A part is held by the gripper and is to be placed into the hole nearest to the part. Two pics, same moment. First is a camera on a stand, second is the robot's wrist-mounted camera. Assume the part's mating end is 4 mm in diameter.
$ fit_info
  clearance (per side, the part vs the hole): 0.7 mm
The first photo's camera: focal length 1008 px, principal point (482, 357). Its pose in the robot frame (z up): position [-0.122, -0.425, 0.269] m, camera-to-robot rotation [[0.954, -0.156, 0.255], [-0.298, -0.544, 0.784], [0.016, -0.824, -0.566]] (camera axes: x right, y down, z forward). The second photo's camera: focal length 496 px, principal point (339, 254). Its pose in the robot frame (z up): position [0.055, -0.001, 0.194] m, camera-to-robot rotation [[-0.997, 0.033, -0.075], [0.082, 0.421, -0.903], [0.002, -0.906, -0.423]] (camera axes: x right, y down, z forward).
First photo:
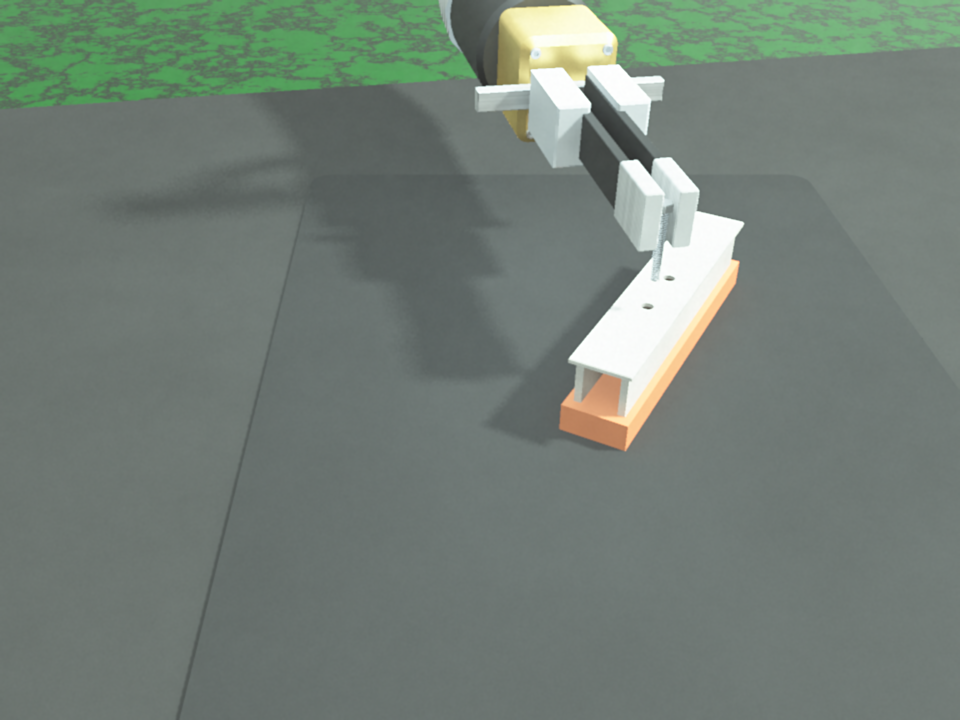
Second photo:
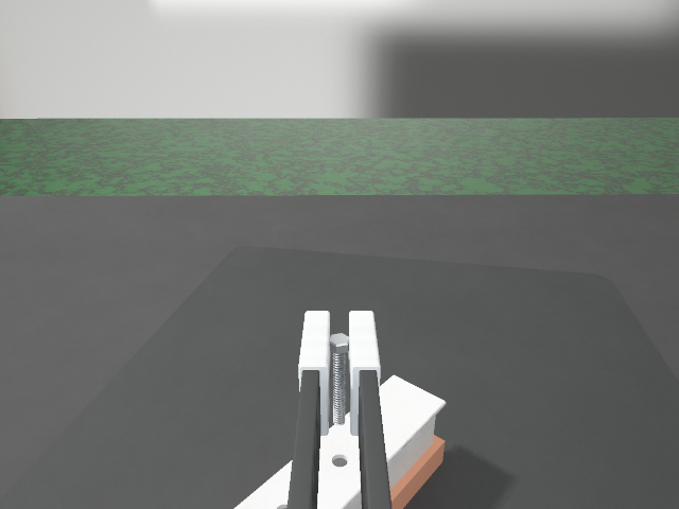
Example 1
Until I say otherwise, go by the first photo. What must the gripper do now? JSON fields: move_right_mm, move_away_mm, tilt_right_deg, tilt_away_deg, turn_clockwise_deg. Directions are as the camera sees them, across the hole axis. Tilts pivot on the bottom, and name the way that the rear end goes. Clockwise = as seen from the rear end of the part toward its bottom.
{"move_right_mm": -1.5, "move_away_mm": 2.8, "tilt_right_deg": 0, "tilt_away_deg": 0, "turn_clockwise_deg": 0}
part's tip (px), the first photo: (654, 279)
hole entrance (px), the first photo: (647, 306)
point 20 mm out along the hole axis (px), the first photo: (653, 261)
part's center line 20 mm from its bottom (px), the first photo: (660, 233)
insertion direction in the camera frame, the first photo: [-0.02, 0.82, 0.57]
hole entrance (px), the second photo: (339, 460)
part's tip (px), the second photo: (339, 422)
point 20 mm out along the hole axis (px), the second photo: (340, 414)
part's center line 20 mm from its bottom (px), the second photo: (339, 373)
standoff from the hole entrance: 13.8 mm
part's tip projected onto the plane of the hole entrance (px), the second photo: (339, 453)
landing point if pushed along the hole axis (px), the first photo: (650, 310)
